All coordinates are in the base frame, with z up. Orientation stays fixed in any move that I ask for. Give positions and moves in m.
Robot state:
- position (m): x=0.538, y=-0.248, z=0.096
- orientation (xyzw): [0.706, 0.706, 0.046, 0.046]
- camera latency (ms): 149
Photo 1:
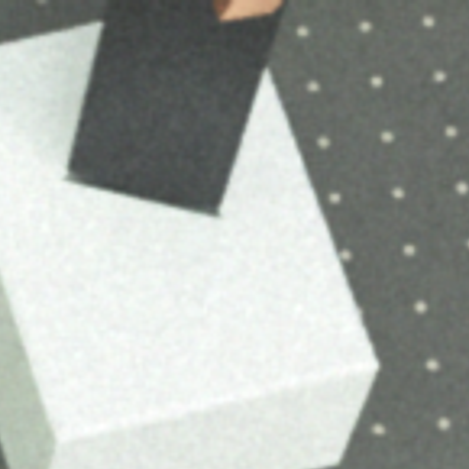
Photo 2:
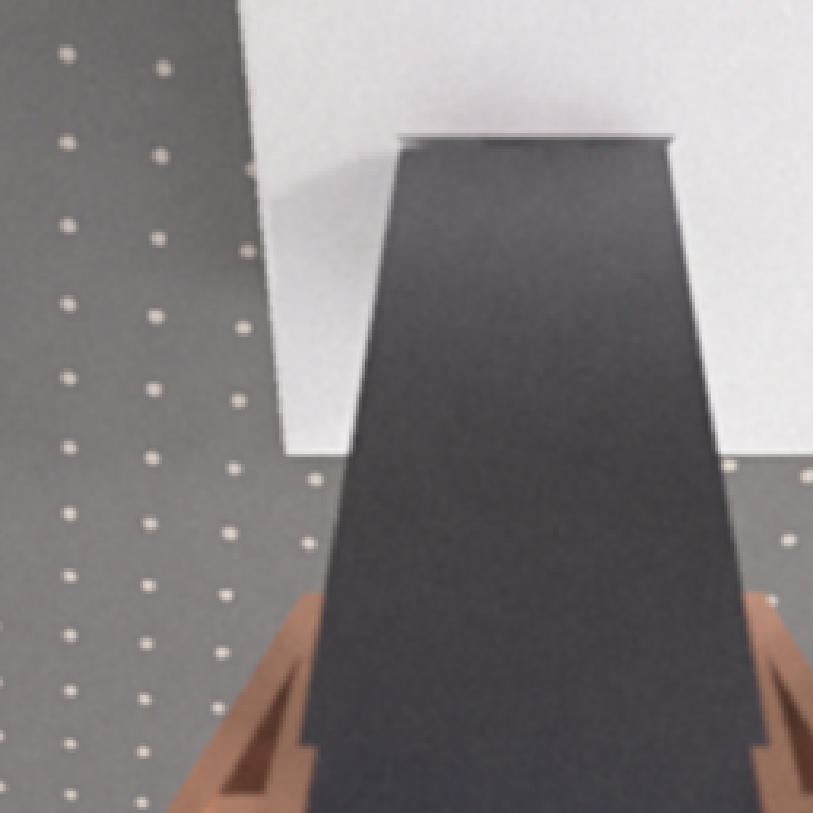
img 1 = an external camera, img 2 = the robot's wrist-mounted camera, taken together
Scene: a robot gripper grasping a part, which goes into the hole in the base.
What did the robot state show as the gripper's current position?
x=0.538, y=-0.248, z=0.096
